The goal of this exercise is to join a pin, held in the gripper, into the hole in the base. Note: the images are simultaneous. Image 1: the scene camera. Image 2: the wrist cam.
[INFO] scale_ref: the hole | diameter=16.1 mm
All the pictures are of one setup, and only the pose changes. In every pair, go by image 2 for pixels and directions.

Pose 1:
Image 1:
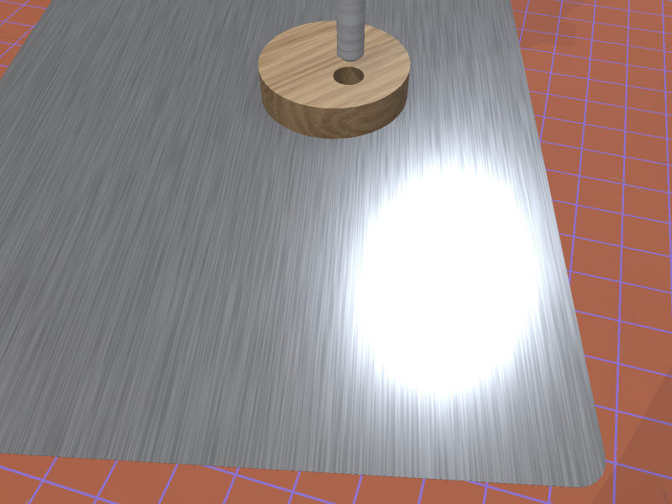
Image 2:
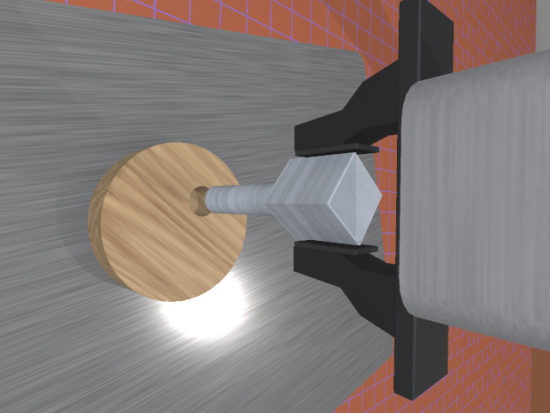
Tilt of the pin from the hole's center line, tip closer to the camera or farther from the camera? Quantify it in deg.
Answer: 0.0°
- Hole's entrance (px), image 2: (202, 201)
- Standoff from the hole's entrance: 11.6 mm

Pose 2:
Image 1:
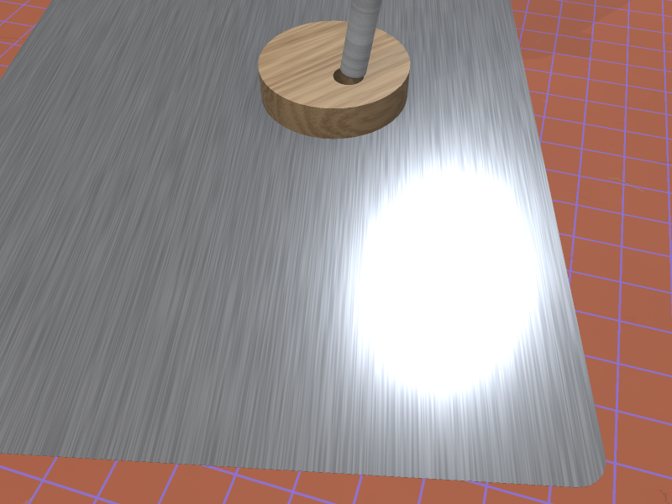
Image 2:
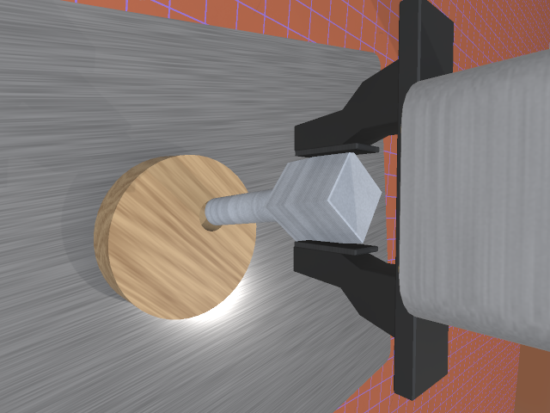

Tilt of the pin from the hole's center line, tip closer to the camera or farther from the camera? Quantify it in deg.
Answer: 1.9° farther
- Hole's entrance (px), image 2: (212, 215)
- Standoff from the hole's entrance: 1.8 mm

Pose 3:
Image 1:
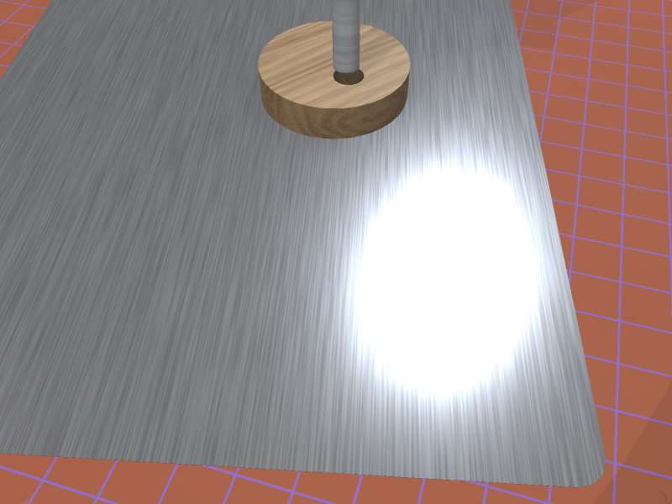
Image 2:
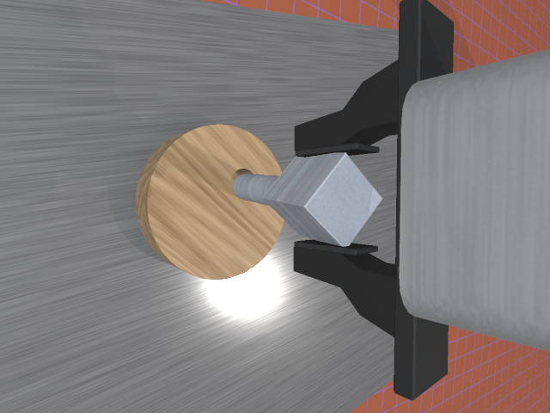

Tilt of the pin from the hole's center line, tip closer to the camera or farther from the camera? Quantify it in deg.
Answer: 8.5° farther
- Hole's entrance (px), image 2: (243, 183)
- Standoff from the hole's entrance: 2.1 mm
